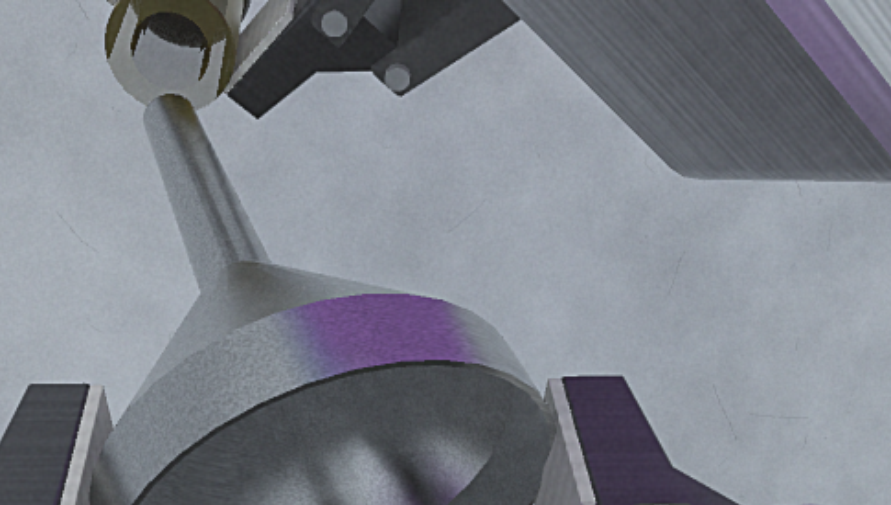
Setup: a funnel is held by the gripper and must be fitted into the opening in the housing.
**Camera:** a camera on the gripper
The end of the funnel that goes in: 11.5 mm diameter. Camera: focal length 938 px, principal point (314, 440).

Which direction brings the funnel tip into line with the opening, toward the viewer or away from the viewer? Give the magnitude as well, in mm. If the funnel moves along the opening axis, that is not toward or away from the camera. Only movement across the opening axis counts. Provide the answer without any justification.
5.8 mm toward
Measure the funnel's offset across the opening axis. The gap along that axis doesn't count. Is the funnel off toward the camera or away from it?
away
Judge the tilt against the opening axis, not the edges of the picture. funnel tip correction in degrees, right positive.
20
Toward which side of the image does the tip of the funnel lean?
Left
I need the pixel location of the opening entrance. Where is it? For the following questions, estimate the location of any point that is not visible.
(170, 52)
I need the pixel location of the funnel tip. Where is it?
(169, 118)
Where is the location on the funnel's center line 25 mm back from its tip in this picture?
(204, 203)
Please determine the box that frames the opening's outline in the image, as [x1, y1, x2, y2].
[130, 11, 209, 90]
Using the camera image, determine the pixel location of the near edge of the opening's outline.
(179, 14)
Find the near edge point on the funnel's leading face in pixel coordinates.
(175, 94)
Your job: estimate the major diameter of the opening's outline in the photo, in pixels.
83
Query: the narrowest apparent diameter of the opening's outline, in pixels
74
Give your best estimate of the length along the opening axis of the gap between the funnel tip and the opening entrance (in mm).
12.6
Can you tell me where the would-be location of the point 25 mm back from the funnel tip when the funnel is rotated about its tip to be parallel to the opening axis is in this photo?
(151, 192)
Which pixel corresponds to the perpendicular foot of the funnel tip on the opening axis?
(162, 82)
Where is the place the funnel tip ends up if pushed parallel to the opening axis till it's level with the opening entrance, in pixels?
(176, 86)
